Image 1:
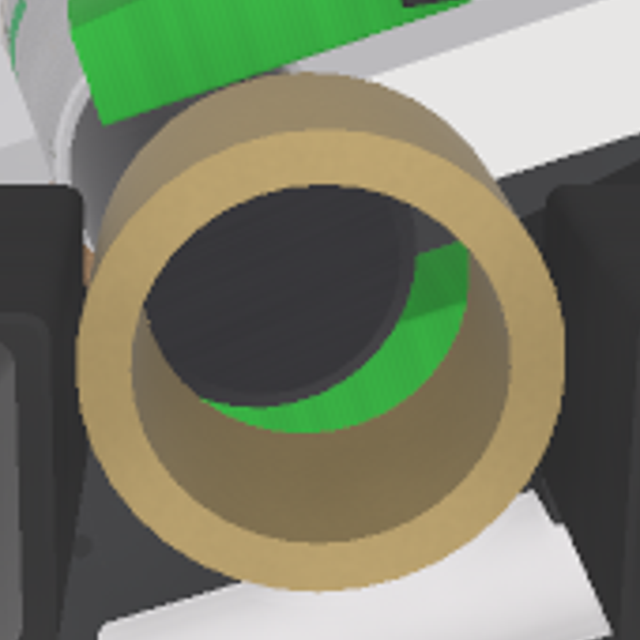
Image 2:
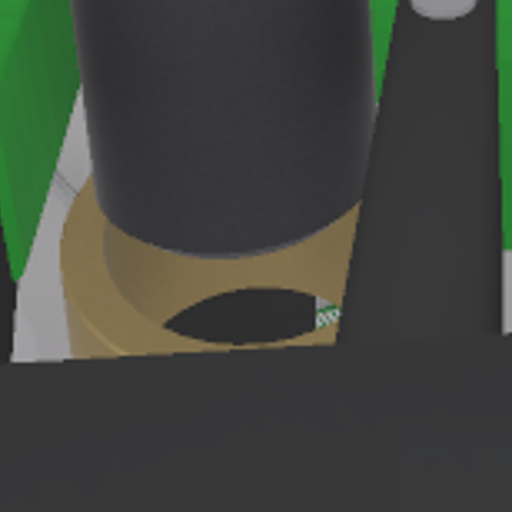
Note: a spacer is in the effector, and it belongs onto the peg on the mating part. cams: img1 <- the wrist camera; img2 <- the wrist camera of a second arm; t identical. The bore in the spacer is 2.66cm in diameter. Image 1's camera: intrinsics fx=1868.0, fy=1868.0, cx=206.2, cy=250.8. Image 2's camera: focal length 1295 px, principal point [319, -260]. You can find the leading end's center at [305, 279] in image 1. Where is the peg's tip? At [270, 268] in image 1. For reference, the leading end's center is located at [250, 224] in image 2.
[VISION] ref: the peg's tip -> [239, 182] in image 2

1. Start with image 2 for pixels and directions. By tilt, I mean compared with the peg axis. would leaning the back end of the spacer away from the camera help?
no
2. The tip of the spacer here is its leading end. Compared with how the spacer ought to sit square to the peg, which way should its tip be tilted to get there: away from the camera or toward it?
Away from the camera
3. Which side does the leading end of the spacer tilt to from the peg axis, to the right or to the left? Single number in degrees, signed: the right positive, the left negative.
2
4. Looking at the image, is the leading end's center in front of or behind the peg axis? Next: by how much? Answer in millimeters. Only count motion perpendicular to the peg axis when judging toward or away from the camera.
2.2 mm in front
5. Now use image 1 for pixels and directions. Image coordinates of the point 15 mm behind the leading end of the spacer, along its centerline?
[315, 339]
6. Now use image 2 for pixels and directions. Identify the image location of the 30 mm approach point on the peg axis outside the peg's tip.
[265, 454]
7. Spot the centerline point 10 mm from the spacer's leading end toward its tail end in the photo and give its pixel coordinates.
[254, 306]
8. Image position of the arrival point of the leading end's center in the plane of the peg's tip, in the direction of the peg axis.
[248, 195]
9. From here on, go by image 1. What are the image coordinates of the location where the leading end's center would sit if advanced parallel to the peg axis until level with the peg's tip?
[297, 269]
